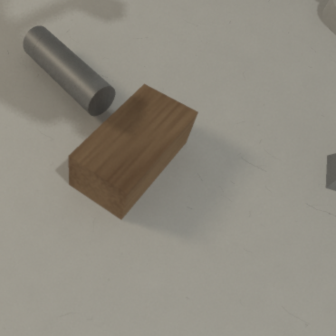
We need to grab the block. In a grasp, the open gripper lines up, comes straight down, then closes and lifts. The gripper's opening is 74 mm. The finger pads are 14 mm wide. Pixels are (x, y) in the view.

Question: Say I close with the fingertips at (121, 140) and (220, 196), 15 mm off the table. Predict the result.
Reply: A finger hits the block on the way in.
